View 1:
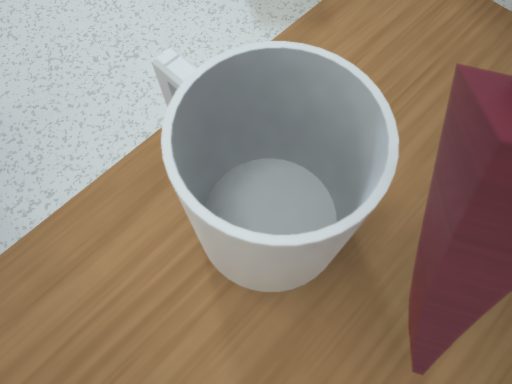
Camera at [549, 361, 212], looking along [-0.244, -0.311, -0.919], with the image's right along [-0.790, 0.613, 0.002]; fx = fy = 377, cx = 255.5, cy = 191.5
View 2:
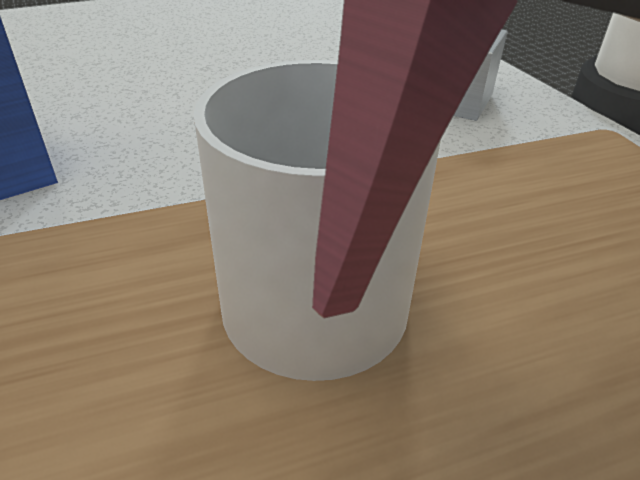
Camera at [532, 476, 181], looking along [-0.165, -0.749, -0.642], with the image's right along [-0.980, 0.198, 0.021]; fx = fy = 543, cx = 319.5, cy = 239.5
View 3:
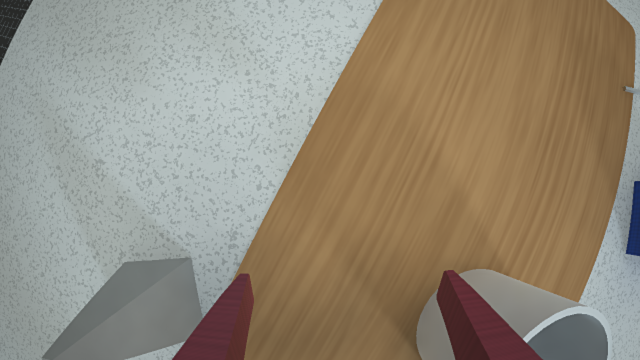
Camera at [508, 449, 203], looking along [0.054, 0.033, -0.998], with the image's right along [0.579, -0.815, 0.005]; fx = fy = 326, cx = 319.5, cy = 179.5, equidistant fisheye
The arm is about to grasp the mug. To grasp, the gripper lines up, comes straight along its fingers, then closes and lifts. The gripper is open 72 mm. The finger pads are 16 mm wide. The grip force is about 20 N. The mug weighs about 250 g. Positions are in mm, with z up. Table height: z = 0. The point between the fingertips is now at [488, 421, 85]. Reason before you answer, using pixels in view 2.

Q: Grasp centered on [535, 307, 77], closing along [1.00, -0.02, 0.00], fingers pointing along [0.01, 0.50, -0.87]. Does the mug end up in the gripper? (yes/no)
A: Open fingertips: [106, 173] and [312, 157]
Their height above the table: 77 mm
Way in: clear.
The fingers overlap it by 27 mm from their tips.
Width at the pads: 10 mm
Once gripped, the pads press on it about 10° from head-on.
Weight: about 250 g
Center of mass: [311, 224]
The pads can hold that.
Answer: yes
